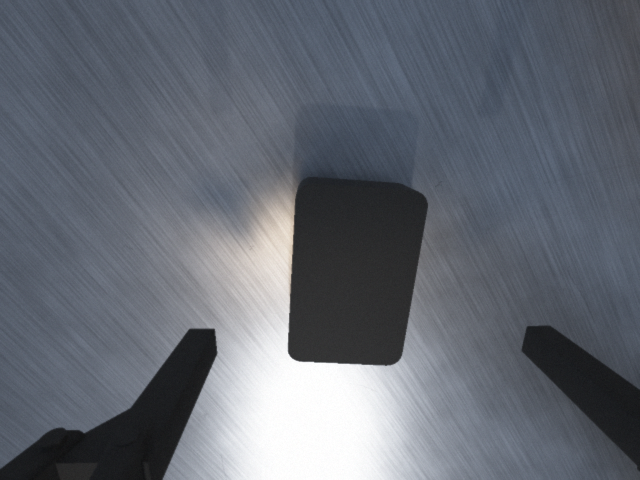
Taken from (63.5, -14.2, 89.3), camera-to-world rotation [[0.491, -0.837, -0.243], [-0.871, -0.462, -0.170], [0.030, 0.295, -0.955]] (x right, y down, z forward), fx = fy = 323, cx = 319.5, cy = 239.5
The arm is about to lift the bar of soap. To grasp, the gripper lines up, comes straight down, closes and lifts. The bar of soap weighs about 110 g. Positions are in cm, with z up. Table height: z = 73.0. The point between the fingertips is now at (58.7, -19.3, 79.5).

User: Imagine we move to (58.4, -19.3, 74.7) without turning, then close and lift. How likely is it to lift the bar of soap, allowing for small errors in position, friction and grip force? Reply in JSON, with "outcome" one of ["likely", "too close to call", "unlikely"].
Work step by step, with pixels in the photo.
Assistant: Open fingertips: (241, 286) and (459, 285)
Their height above the table: 1.7 cm
Way in: clear.
The fingers overlap it by 0.9 cm from their tips.
Width at the pads: 5.7 cm
Once gripped, the pads press on it head-on.
Weight: about 110 g
Center of mass: (349, 272), 0.6 cm horizontally from the middle of where it's gripped
The pads can hold that.
Answer: {"outcome": "likely"}

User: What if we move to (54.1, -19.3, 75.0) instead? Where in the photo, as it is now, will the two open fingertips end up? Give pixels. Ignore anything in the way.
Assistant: (204, 356) and (413, 353)

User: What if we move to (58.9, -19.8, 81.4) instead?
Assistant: (215, 380) and (579, 375)

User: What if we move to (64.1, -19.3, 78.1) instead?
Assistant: (292, 198) and (595, 200)

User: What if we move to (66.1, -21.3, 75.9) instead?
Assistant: (361, 170) and (620, 172)

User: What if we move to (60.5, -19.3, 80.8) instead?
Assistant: (230, 319) and (591, 317)

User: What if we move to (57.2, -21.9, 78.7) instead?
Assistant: (266, 383) and (535, 379)

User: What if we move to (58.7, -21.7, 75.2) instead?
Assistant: (286, 309) and (506, 308)
